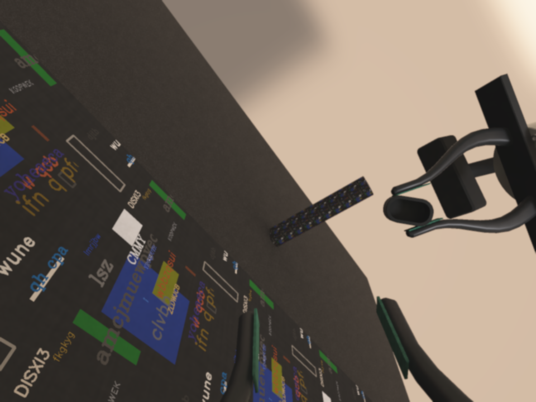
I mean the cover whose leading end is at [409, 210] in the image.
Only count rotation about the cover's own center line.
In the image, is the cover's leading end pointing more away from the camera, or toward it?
Toward

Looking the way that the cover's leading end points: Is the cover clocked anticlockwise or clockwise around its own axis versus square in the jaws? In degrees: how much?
28.6 degrees anticlockwise
